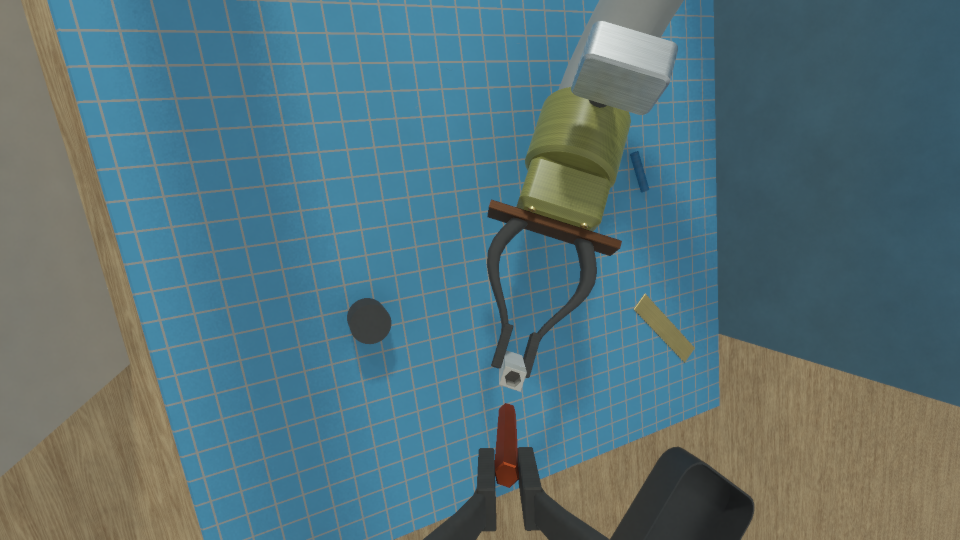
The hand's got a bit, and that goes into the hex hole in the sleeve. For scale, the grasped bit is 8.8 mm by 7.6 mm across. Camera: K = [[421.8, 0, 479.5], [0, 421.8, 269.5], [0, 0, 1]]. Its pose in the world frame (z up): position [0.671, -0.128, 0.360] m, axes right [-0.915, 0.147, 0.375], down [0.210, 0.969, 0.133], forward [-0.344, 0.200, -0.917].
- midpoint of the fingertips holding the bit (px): [506, 464]
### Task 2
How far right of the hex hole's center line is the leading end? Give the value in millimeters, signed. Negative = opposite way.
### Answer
-4.4
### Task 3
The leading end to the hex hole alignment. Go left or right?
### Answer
right
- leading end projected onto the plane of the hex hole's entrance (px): [506, 399]
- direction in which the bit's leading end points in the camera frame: [0.07, 0.03, 1.00]
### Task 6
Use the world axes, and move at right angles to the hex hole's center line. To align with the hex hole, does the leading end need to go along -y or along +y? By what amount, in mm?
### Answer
10.3 mm -y
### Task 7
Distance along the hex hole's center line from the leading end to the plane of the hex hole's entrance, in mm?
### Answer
Unclear from nearly end-on: probably 0 to 23 mm. A side view would settle it.
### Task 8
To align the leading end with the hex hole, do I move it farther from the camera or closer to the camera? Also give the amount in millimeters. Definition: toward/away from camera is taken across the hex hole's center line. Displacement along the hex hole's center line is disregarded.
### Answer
10.7 mm closer
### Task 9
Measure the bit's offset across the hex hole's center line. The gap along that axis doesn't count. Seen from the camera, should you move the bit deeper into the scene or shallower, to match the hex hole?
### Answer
Shallower
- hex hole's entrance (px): [512, 379]
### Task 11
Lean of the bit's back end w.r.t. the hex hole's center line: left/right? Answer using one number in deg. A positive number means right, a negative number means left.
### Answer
-1
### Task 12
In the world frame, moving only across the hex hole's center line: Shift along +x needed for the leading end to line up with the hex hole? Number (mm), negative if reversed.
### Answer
-5.3
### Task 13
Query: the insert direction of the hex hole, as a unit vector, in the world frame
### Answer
[-0.38, 0.20, -0.90]
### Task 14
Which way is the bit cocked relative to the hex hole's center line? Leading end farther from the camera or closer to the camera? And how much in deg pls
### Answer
2° farther
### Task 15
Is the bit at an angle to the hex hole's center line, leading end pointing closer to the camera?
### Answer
no
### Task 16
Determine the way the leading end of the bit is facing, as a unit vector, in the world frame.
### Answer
[-0.40, 0.23, -0.89]
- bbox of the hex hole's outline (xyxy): [504, 370, 521, 387]
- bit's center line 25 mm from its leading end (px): [507, 429]
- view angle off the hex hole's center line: 15°
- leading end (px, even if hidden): [507, 411]
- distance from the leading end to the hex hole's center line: 11.6 mm
